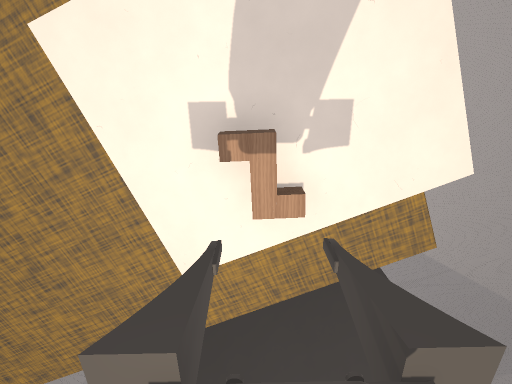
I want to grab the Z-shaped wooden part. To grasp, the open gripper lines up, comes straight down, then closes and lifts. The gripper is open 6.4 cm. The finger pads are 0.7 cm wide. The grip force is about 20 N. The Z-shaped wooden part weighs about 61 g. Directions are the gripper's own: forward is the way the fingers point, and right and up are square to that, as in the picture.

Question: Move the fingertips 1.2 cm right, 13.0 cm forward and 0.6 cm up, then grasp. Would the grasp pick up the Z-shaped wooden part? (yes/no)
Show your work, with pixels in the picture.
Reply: Open fingertips: (246, 175) and (305, 174)
Their height above the table: 0.8 cm
Way in: clear.
The fingers overlap it by 1.7 cm from their tips.
Width at the pads: 2.6 cm
Once gripped, the pads press on it head-on.
Weight: about 61 g
Center of mass: (263, 175), 0.1 cm horizontally from the middle of where it's gripped
The pads can hold that.
Answer: yes

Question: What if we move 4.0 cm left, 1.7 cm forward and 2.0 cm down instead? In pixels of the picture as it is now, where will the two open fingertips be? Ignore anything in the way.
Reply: (170, 257) and (259, 255)

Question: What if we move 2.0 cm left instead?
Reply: (190, 245) and (291, 243)

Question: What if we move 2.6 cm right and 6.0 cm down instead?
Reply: (264, 316) and (353, 314)

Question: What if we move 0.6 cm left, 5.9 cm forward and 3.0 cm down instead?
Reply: (224, 238) and (296, 236)
